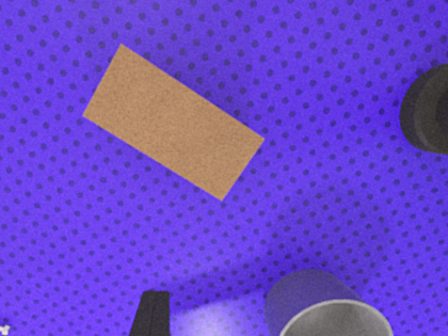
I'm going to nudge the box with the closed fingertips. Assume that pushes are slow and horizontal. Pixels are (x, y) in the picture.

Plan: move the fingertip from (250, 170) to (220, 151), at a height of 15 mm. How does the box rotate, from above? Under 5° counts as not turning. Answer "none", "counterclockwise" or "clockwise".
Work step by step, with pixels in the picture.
In the picture, it goes mostly left.
The center of mass is at (175, 125).
The push's line passes through the center of mass.
Pushing left, through the center of mass, slides it with almost no turn.
Answer: none
